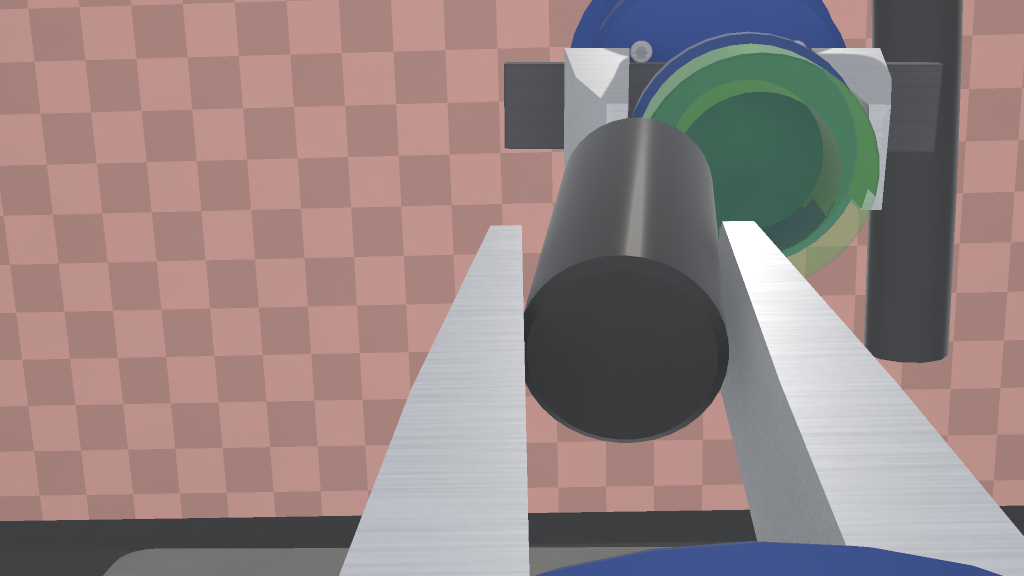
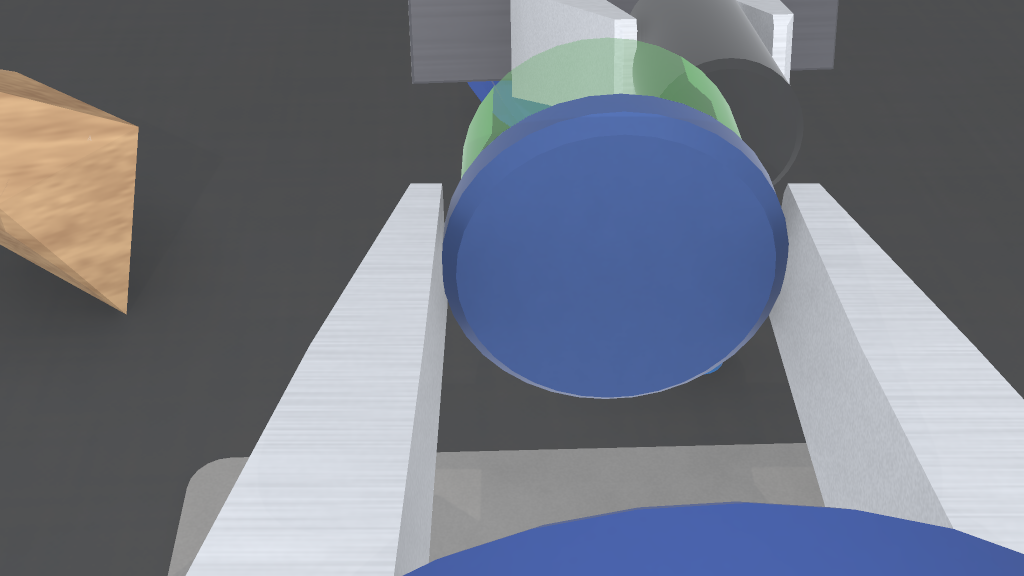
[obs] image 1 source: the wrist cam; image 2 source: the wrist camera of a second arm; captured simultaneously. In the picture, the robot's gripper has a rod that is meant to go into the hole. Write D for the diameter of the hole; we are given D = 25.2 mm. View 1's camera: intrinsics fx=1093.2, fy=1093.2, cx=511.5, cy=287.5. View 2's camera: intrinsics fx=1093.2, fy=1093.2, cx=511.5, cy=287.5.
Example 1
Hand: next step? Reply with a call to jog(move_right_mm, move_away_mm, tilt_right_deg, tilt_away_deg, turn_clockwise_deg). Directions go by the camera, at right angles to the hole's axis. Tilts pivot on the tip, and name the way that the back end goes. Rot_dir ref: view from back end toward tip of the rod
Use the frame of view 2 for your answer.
jog(-17.2, -5.3, 0, -8, 0)
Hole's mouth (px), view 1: (756, 175)
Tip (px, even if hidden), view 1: (636, 188)
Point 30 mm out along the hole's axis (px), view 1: (781, 220)
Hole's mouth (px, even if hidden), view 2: (600, 167)
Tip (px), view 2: (726, 137)
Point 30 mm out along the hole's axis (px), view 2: (587, 71)
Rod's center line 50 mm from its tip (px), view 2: (686, 39)
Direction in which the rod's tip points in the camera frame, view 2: [-0.03, 0.47, -0.88]
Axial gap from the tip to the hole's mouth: 9.2 mm
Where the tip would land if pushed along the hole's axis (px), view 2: (737, 169)
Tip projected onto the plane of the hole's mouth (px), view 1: (636, 176)
